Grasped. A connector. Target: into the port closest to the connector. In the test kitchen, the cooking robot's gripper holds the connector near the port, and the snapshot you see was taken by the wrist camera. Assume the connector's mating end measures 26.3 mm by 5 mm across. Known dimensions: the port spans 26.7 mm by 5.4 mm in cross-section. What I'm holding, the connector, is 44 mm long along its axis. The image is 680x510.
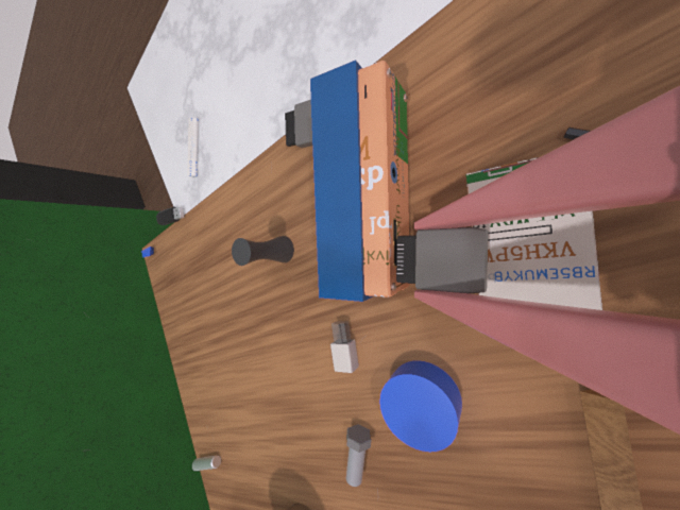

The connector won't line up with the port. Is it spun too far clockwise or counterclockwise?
It's spun 4° too far clockwise.

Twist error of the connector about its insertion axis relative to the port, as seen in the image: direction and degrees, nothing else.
clockwise 4°

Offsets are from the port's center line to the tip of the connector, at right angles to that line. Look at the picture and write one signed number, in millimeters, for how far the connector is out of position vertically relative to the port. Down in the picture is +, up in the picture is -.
+9.3 mm

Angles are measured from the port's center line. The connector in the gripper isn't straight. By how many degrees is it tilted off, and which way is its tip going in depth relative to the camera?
5°, tip away from the camera

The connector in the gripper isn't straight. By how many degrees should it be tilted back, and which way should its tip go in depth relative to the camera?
5°, tip toward the camera
